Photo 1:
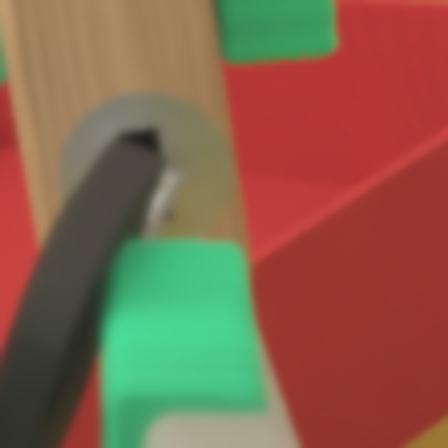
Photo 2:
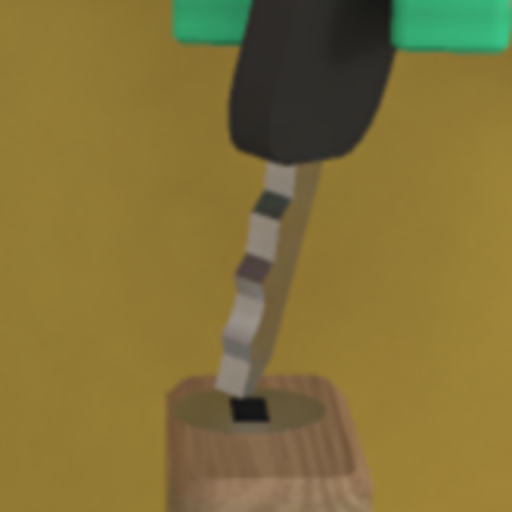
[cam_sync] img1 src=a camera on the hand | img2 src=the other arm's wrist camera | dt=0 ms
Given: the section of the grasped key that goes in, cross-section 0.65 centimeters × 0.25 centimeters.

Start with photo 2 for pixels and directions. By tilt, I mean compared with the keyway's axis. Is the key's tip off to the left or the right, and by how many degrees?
The left, 14°

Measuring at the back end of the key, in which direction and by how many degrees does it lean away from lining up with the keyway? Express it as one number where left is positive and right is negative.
-14°

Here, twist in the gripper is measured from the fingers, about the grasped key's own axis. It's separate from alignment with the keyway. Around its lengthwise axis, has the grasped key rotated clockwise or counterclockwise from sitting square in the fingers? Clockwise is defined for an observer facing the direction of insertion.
Clockwise

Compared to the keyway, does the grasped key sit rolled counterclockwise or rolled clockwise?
Clockwise
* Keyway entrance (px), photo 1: (145, 175)
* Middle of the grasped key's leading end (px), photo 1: (163, 179)
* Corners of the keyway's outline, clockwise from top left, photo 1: (116, 132), (158, 125), (173, 218), (132, 225)
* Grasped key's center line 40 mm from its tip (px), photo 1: (20, 400)
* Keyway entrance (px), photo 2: (249, 410)
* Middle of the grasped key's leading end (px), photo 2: (233, 391)
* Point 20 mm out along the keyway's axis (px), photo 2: (250, 165)
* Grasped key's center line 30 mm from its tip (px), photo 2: (328, 25)
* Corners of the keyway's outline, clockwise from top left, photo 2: (228, 397), (265, 397), (270, 423), (233, 423)
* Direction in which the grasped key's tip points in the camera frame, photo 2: [-0.25, 0.90, 0.35]
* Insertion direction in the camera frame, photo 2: [-0.01, 0.93, 0.38]
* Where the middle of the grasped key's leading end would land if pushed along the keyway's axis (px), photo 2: (233, 410)
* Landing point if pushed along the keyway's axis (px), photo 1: (162, 172)

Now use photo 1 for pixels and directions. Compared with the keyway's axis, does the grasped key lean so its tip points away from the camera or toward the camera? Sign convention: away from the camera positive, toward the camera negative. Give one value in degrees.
-1

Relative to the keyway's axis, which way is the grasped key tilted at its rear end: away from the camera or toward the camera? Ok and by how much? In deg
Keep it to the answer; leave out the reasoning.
Away, 1 deg
